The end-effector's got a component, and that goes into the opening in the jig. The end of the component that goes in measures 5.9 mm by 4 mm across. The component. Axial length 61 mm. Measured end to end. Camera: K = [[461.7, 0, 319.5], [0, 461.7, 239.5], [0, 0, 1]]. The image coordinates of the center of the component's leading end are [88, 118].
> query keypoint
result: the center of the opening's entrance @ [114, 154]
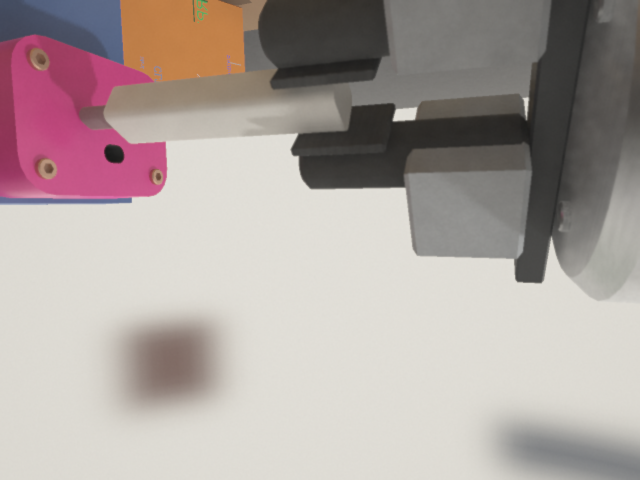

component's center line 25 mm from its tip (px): [180, 110]
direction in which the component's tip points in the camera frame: [-0.95, -0.02, 0.32]
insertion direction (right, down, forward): [-0.93, 0.00, 0.36]
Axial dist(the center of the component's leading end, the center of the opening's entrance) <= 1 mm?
yes
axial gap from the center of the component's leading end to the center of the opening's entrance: 0.3 mm
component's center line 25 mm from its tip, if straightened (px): [177, 107]
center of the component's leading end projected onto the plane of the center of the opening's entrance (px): [87, 118]
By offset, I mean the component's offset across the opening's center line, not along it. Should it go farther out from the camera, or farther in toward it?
Farther out from the camera, 5.7 mm.
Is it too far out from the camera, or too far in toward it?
Too far in toward the camera, 5.7 mm.
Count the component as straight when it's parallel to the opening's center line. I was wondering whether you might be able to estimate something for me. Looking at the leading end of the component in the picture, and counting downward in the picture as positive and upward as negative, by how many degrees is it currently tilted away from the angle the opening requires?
-1.8°
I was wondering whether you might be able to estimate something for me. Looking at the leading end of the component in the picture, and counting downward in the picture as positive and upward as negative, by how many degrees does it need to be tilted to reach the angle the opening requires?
+1.8°
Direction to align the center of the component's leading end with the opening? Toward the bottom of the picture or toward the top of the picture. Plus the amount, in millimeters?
8.8 mm down
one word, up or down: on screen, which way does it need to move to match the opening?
down
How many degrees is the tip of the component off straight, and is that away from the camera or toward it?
1.8°, toward the camera
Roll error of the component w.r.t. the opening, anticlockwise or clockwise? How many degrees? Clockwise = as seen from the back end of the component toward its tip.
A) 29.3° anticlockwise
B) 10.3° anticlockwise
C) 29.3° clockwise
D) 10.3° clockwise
C
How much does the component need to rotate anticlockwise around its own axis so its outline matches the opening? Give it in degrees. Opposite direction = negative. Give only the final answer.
29.3
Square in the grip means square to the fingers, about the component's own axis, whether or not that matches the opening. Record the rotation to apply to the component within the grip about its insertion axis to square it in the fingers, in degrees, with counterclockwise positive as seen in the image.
-20.4°
